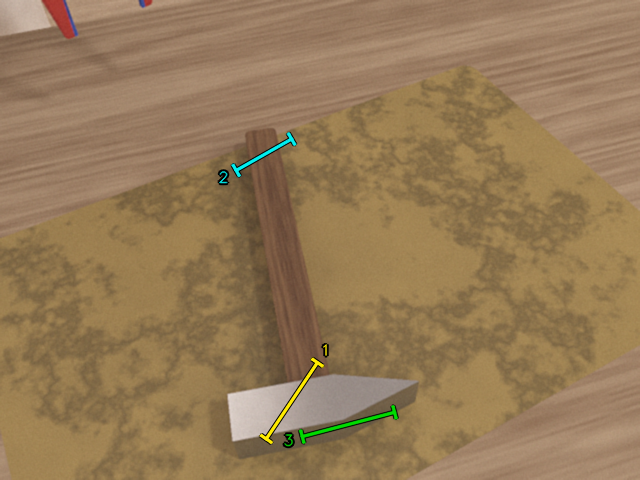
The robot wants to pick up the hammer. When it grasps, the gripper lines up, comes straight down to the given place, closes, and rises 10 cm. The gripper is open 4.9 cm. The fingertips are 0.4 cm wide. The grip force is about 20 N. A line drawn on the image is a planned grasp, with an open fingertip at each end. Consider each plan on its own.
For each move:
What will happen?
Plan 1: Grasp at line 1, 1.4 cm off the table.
A finger hits the hammer on the way in.
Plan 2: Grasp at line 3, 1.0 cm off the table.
A finger hits the hammer on the way in.
